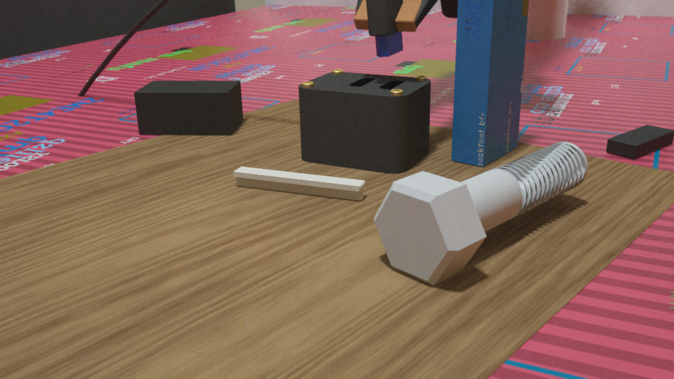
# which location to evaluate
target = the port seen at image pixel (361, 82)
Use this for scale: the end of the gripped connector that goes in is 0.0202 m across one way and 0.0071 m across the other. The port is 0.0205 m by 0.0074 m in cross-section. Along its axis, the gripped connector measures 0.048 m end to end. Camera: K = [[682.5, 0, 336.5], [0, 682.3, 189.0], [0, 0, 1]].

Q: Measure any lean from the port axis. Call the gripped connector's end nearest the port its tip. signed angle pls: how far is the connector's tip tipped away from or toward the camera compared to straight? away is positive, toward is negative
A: -3°

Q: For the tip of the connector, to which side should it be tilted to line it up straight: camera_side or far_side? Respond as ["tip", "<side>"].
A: ["tip", "far_side"]

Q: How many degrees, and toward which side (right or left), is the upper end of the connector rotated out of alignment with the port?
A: 5° to the left

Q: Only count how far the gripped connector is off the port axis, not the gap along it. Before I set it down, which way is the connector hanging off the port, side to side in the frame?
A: Right

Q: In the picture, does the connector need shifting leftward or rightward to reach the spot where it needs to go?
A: It needs shifting leftward.

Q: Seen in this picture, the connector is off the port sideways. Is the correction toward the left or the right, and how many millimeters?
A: Toward the left, 13.3 mm
